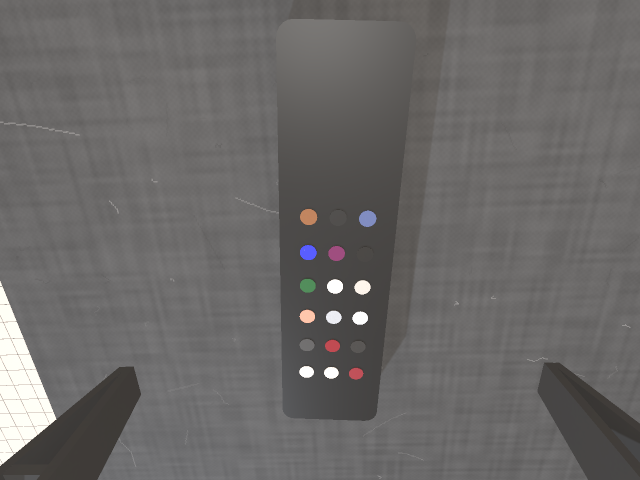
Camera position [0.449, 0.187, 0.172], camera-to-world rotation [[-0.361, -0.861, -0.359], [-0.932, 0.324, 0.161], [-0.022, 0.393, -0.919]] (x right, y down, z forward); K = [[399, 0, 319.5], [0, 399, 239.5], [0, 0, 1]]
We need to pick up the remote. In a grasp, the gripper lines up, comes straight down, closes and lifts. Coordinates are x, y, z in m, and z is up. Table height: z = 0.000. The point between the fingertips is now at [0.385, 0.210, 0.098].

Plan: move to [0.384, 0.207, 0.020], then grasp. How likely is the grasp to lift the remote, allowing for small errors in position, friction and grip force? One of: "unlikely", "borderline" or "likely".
borderline
